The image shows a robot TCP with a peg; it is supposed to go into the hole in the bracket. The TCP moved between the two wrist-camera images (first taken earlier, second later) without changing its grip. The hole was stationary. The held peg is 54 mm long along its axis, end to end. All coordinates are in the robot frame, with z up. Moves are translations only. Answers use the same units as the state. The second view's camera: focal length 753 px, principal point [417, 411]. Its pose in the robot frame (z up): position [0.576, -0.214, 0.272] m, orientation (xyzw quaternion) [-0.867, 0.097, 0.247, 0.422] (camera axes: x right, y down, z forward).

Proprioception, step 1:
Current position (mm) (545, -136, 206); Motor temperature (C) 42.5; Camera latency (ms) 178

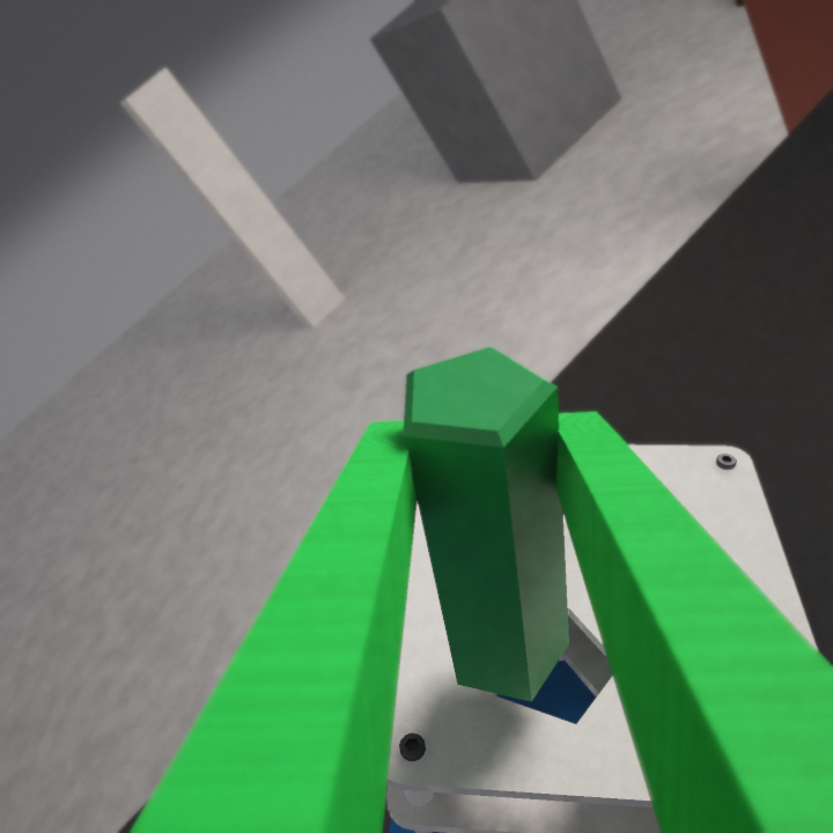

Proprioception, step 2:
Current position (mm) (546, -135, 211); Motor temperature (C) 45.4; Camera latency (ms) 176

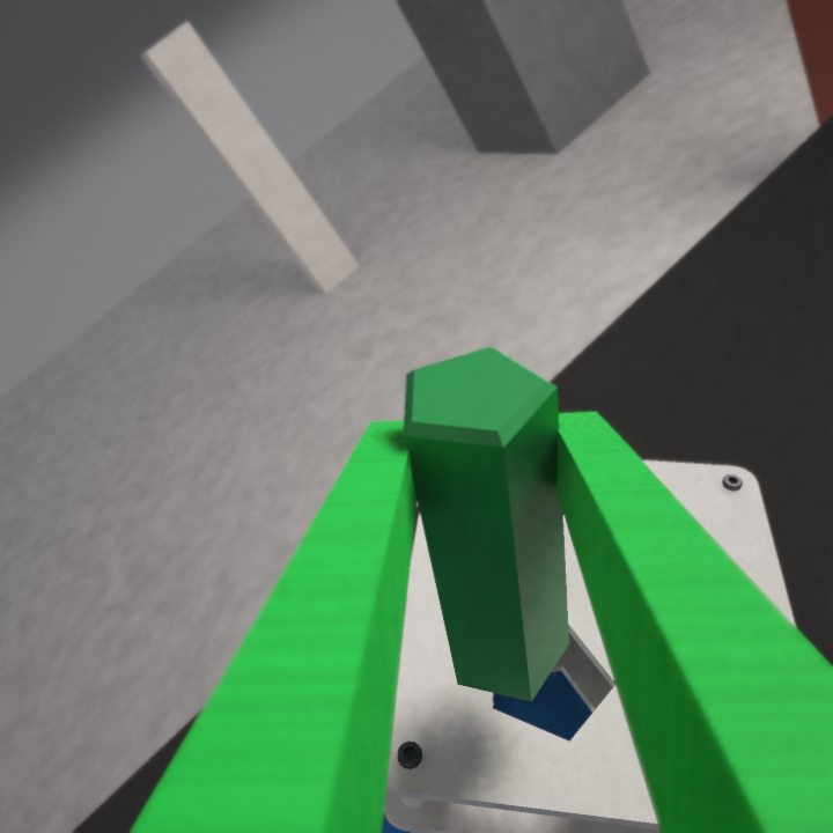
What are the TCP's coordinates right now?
(546, -135, 211)

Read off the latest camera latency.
176 ms

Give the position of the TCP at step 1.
(545, -136, 206)
